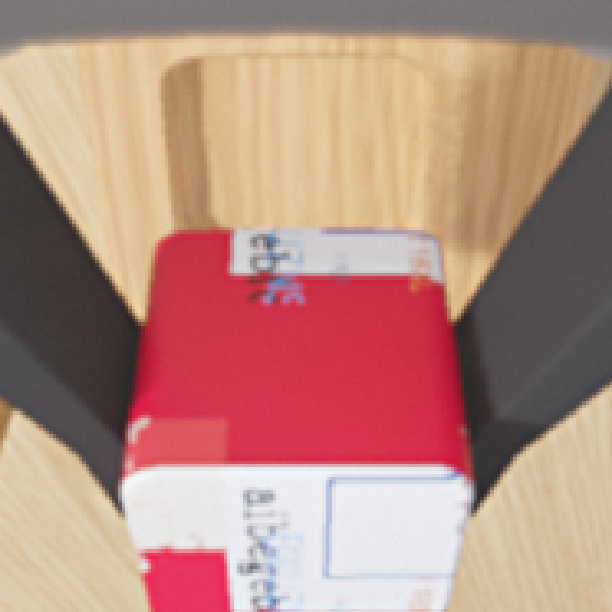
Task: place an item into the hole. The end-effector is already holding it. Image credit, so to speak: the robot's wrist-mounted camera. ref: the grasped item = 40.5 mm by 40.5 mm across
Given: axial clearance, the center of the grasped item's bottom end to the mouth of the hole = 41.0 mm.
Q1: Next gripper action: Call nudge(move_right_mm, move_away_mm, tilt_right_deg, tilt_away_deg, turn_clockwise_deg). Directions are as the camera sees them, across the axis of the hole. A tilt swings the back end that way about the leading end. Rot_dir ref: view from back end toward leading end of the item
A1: nudge(-0.1, -0.5, 0, 0, 0)
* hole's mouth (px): [297, 163]
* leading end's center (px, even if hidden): [297, 328]
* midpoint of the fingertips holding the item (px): [297, 456]
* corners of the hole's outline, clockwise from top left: [168, 65], [425, 65], [407, 252], [186, 253]
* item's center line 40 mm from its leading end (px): [297, 553]
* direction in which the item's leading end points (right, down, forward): [-0.01, -0.83, 0.56]
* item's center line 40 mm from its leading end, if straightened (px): [297, 553]
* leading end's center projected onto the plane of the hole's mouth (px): [297, 165]
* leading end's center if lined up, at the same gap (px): [297, 326]
